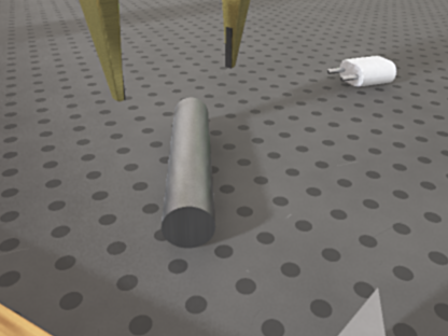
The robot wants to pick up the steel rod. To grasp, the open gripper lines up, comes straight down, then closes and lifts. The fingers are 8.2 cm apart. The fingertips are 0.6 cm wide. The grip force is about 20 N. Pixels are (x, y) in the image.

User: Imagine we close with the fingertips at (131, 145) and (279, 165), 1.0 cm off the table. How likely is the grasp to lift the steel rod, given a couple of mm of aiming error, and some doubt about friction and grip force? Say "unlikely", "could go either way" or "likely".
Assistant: could go either way
